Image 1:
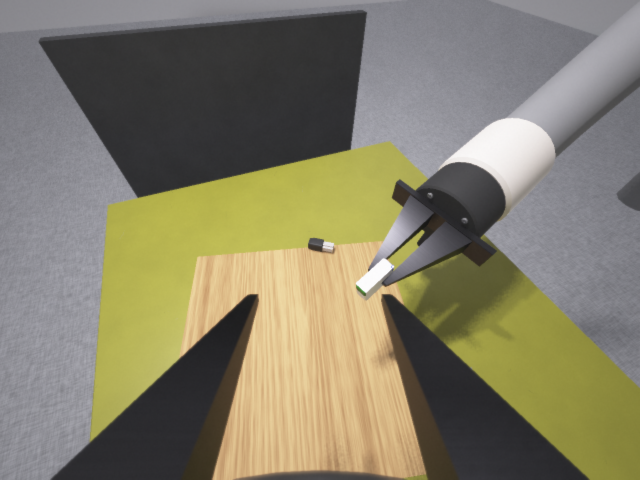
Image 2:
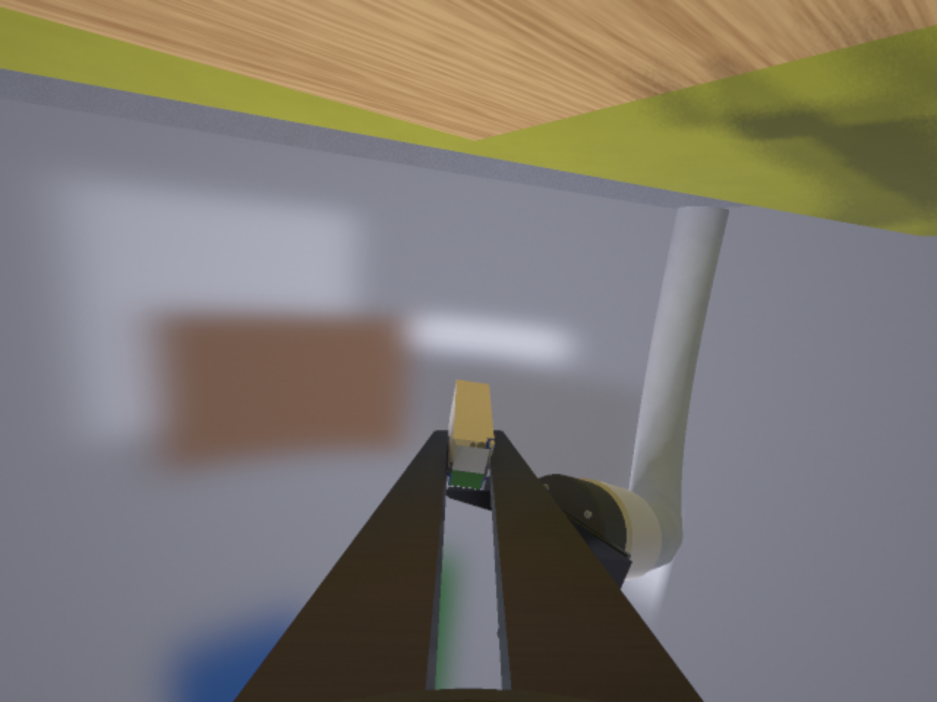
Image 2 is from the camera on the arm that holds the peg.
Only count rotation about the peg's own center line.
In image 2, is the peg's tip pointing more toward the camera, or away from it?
Away
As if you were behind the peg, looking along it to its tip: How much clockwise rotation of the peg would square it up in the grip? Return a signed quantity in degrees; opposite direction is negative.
-10
